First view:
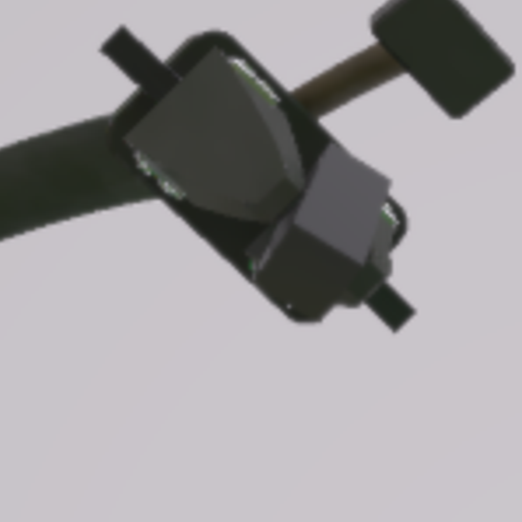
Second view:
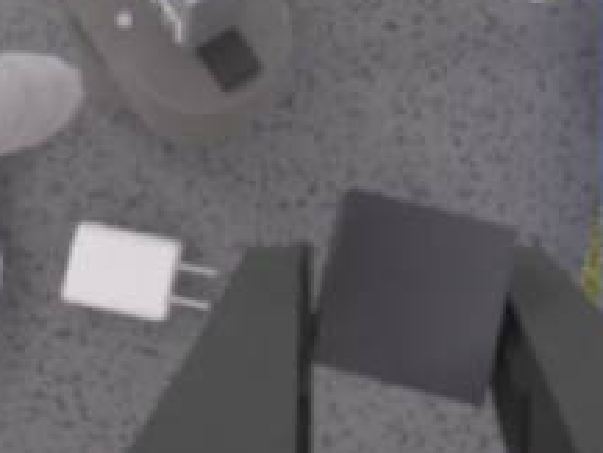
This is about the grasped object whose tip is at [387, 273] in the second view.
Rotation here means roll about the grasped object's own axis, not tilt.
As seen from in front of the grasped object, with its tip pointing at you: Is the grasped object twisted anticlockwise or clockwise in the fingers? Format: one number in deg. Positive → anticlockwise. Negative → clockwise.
14

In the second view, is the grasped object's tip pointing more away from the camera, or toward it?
Away

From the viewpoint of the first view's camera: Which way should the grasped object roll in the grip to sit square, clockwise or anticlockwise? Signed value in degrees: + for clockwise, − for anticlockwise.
14

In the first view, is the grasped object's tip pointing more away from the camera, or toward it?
Toward
